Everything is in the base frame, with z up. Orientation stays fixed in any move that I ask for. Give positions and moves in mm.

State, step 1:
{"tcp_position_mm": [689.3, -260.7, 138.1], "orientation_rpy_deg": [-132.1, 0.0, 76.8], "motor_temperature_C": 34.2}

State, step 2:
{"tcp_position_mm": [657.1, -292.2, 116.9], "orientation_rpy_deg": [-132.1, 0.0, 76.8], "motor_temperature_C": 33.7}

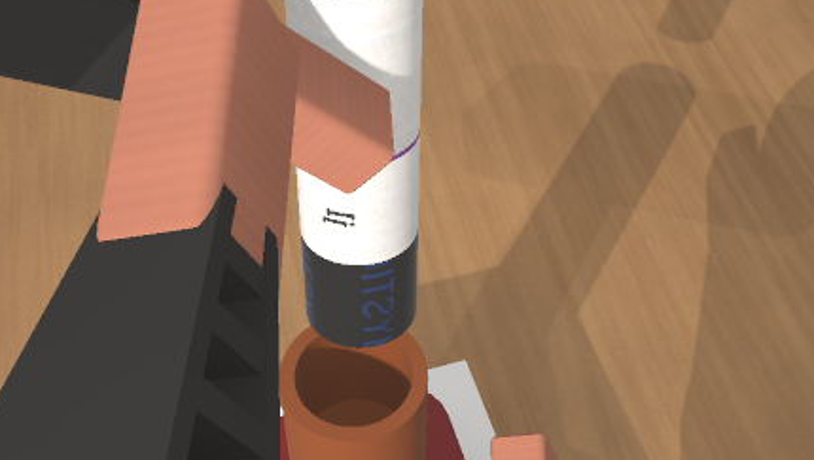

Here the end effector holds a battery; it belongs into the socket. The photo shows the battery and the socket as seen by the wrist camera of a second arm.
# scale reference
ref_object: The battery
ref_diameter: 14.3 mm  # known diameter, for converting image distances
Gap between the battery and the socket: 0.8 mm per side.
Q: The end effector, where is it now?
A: [657.1, -292.2, 116.9]
